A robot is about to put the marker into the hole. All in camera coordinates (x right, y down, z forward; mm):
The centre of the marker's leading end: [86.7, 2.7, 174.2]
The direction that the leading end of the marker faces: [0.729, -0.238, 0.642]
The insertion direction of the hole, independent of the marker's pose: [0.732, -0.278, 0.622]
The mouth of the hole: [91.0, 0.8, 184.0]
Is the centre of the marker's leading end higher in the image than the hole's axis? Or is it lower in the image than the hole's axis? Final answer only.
higher
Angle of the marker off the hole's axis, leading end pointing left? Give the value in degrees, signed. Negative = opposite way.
0
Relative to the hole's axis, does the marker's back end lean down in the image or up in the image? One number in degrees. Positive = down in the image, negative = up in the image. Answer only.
-3
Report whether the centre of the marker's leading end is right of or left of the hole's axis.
right
